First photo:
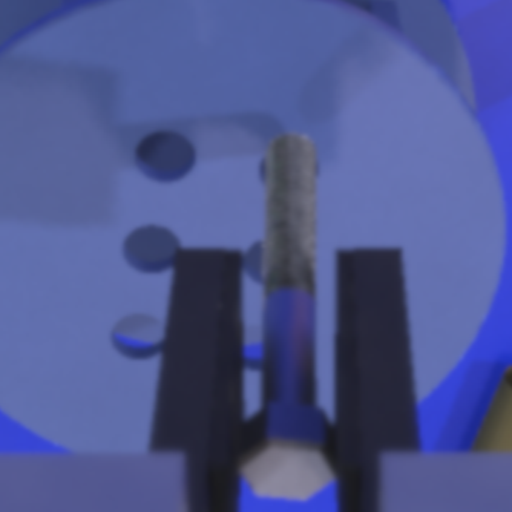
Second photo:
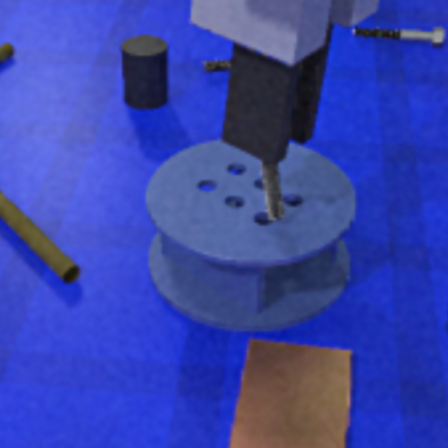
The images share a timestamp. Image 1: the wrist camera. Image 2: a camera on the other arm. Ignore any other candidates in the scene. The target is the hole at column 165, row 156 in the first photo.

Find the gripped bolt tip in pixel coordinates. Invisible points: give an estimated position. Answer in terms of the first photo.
x=291, y=149

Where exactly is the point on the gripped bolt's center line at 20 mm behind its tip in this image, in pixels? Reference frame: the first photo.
x=289, y=305

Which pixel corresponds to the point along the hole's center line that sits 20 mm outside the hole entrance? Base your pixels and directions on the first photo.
x=160, y=274

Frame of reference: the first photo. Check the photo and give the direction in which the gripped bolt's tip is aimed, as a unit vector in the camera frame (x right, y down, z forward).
[0.00, -0.67, 0.74]

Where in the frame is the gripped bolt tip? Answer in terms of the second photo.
x=276, y=216

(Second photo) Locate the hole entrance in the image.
x=292, y=200

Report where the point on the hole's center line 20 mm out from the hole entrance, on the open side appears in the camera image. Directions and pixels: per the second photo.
x=296, y=142

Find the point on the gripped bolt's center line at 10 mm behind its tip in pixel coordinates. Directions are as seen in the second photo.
x=271, y=183

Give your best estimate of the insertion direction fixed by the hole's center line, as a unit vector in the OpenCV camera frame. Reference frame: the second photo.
[-0.01, 0.84, 0.54]

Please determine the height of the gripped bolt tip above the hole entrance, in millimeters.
2.8

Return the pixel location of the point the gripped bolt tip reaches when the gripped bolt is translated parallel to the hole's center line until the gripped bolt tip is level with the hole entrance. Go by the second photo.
x=275, y=224

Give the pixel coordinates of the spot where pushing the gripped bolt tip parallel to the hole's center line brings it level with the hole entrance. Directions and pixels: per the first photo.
x=290, y=134

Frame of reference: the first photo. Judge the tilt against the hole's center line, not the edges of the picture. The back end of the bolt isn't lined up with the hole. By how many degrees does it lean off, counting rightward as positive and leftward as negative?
-3°

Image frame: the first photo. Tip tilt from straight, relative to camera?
13° toward the camera.

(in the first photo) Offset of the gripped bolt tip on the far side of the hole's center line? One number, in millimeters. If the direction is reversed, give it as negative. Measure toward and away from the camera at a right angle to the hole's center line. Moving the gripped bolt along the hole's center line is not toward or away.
-2.2

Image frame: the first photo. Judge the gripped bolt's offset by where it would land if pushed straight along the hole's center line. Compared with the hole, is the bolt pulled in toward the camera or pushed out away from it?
Pulled in

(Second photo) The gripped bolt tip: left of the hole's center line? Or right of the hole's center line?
left

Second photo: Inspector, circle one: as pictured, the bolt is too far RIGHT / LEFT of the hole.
Left
